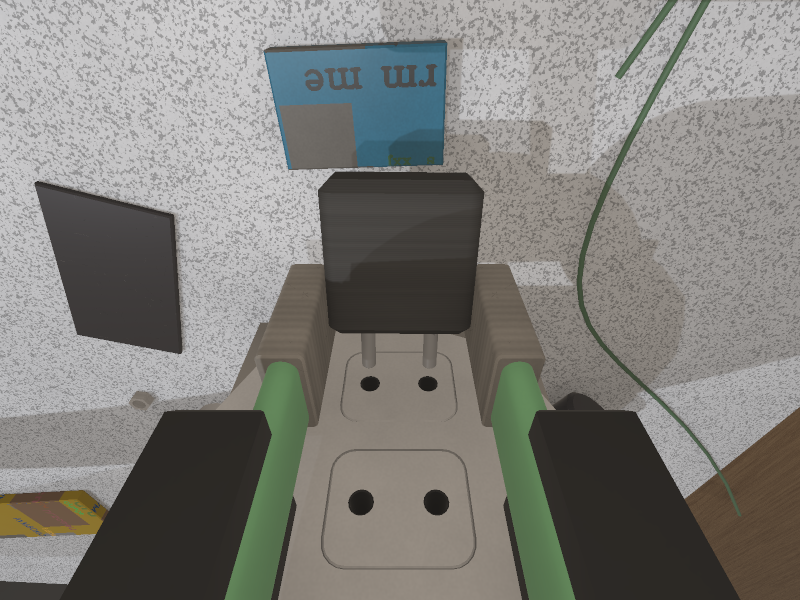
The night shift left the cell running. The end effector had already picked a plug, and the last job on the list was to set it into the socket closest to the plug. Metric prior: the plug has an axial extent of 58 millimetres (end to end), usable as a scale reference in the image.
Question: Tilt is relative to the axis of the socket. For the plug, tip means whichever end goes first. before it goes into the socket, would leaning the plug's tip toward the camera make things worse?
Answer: yes
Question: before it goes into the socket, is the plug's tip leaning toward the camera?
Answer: yes
